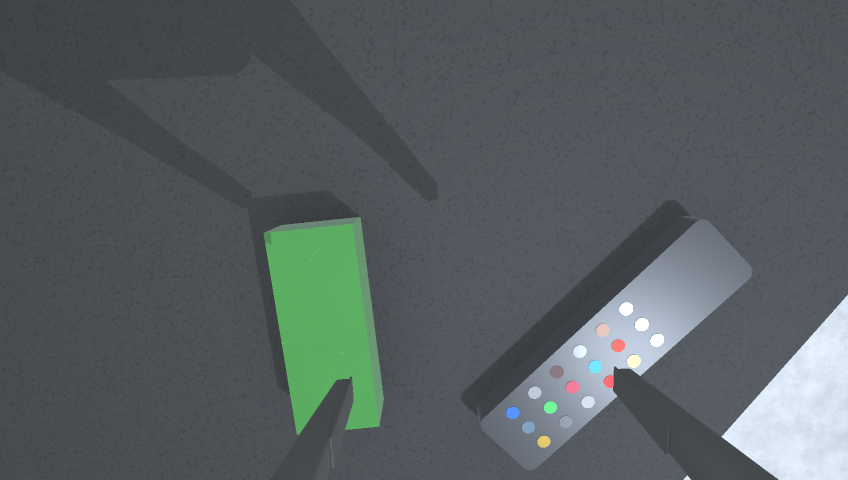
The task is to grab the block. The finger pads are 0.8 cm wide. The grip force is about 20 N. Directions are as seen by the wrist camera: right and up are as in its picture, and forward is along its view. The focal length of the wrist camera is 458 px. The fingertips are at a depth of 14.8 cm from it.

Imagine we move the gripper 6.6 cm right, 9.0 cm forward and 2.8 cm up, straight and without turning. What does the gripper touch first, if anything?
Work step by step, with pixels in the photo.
Path of the gripper's tip: (482, 383) to (586, 275)
Height above the table: 10.3 cm to 0.9 cm
After 10.6 cm, a finger hits the remote at (665, 270).
Answer: The remote

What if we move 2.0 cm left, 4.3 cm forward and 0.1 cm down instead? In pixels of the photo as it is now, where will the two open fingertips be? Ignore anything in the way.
(320, 358) and (522, 350)

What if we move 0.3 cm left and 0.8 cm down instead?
(342, 412) and (603, 402)

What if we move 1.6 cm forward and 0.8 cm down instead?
(359, 395) and (594, 387)

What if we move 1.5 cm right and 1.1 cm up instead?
(400, 353) and (660, 343)

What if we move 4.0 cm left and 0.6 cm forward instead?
(236, 382) and (486, 373)

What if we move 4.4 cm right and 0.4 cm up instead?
(487, 376) and (748, 366)

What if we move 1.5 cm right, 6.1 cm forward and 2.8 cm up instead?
(405, 284) and (590, 277)
